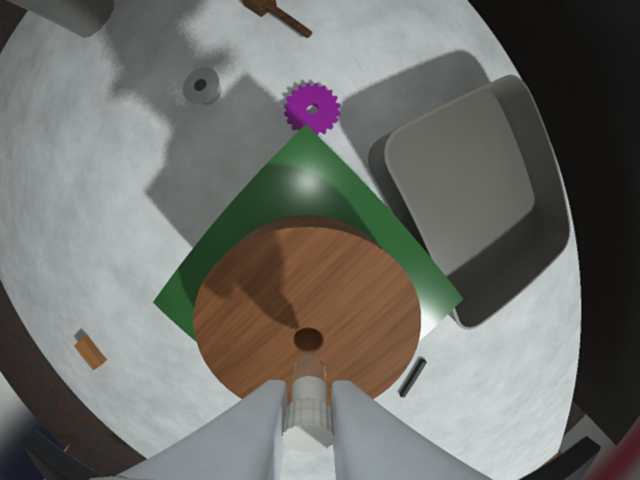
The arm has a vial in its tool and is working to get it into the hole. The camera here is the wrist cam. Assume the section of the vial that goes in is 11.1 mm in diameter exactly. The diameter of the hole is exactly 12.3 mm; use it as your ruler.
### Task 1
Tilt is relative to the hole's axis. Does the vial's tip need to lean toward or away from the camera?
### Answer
It needs to lean toward the camera.

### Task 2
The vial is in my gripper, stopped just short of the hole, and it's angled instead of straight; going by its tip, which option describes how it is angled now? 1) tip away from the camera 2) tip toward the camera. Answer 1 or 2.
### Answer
1

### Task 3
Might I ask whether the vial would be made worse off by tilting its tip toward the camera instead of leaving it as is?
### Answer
No

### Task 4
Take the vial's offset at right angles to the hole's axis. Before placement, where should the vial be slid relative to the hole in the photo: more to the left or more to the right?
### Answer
It should be slid more to the left.
